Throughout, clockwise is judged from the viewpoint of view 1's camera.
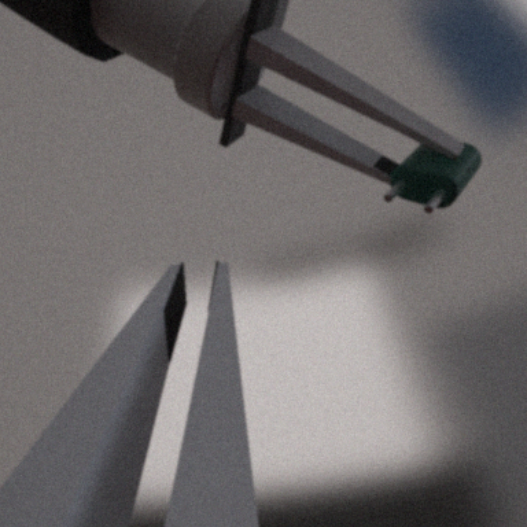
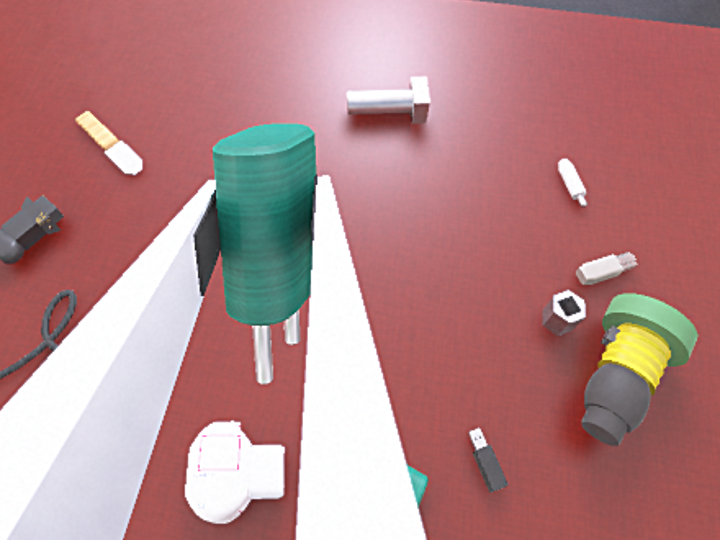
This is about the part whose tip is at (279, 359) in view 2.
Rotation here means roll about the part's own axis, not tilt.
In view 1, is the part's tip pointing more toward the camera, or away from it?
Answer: toward
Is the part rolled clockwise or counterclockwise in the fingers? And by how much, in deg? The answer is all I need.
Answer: 18° counterclockwise
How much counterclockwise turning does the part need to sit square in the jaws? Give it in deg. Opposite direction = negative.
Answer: -18
